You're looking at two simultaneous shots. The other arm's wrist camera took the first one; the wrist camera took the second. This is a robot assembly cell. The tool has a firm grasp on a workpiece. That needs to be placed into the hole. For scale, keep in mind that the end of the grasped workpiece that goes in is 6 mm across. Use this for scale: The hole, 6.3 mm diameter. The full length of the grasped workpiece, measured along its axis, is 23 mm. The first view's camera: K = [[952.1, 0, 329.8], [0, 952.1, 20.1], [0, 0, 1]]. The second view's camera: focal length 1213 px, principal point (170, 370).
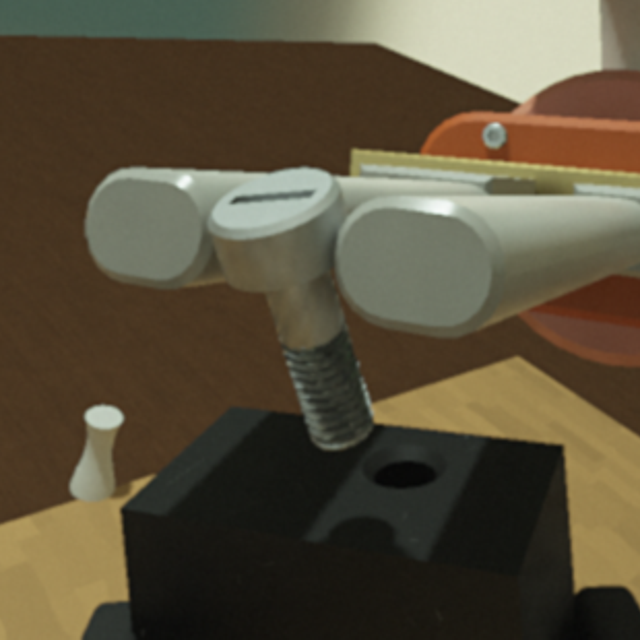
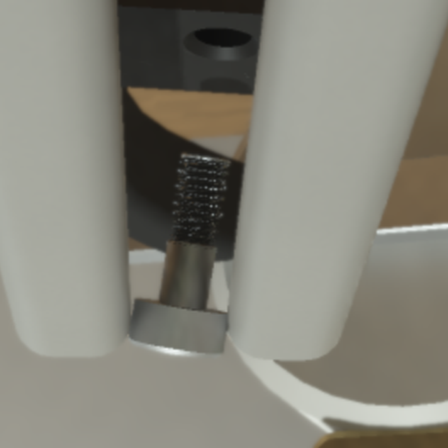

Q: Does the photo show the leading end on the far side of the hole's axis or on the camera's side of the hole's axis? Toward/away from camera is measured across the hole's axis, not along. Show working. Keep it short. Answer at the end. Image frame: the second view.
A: The second view: leading end at (206, 157), hole at (221, 44)
The first view: leading end at (342, 428), hole at (404, 466)
Let g be the gap along the axis, d the offset away from the second view's camera, and s the offset to the right in the second view
s ≈ -0.7 mm
In the second view it looks 12.7 mm out along the axis: 0.92 g + 0.4 d = 12.7
In the first view it looks 3.3 mm out along the axis: 0.88 g - 0.43 d - 0.19 s = 3.3
Solving: g = 9.0 mm, d = 11.1 mm
Final answer: far side

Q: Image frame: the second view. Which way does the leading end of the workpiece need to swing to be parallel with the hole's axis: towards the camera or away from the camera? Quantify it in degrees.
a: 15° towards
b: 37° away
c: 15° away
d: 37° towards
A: c

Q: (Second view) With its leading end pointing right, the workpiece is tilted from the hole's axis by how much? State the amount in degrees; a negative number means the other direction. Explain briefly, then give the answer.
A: Leading end at (206, 157)
20 mm back along its center line: (178, 326)
If it were straight, that would be at (192, 325)
The difference has a component of 13.4 px left
At about 8.63 px/mm, that's 13.4 / 8.63 = 1.6 mm
Its rear end leans asin(1.6 / 20) = 5° that way, so its leading end points right
Final answer: 5
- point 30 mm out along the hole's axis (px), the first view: (379, 166)
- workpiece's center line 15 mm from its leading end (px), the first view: (297, 279)
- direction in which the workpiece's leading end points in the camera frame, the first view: [0.26, 0.94, 0.23]
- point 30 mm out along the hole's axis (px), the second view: (199, 315)
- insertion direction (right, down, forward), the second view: [0.09, -0.99, 0.15]
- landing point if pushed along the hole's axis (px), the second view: (212, 83)
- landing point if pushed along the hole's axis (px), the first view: (351, 527)

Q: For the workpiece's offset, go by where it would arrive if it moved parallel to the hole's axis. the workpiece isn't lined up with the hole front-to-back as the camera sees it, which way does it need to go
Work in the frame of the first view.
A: back, away from the camera

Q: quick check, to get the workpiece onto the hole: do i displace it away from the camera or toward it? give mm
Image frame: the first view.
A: away from the camera, 9.8 mm
